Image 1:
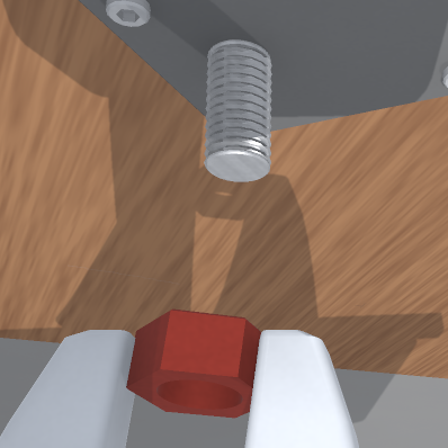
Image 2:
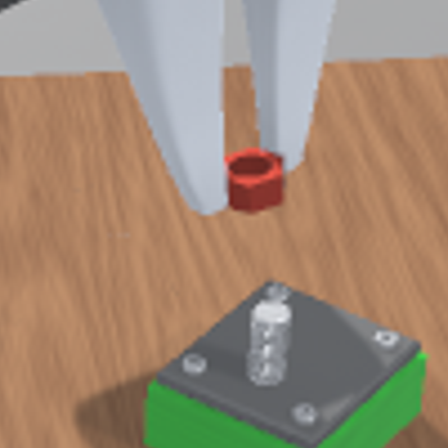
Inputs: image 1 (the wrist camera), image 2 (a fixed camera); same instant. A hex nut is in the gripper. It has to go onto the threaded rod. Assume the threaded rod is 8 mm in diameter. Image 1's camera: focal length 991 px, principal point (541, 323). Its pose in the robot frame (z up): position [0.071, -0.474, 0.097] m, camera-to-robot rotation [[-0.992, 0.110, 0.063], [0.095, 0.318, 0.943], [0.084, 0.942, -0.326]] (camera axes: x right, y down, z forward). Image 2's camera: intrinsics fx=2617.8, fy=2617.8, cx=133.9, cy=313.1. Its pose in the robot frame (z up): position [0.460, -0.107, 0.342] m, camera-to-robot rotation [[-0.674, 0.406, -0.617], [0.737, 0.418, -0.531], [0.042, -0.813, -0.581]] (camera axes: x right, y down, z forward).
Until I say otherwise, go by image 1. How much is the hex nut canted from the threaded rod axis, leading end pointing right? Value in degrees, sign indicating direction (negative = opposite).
+6.3
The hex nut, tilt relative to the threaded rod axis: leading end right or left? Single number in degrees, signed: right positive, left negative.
+6.3
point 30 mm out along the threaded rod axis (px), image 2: (283, 187)
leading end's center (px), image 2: (252, 195)
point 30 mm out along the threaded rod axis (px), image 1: (233, 403)
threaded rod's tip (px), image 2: (272, 311)
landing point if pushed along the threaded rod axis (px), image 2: (244, 296)
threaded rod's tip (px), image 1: (237, 168)
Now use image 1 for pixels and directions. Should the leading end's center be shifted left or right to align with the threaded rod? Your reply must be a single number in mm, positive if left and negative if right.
-2.7
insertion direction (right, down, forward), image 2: [-0.04, 0.81, 0.58]
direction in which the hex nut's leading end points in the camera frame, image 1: [0.00, -0.91, 0.42]
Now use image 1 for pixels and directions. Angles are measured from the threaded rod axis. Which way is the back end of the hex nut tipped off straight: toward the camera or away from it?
The back end is tipped toward the camera.
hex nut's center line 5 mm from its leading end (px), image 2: (251, 174)
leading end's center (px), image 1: (209, 336)
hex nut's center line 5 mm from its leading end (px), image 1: (202, 379)
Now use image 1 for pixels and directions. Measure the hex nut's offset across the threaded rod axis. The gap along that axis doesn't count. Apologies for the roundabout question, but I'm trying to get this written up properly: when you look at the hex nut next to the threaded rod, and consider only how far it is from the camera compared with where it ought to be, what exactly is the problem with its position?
It's too close to the camera
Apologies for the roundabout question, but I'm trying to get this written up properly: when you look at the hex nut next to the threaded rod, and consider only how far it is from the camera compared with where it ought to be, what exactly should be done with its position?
Move it farther from the camera
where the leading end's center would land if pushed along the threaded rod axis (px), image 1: (214, 138)
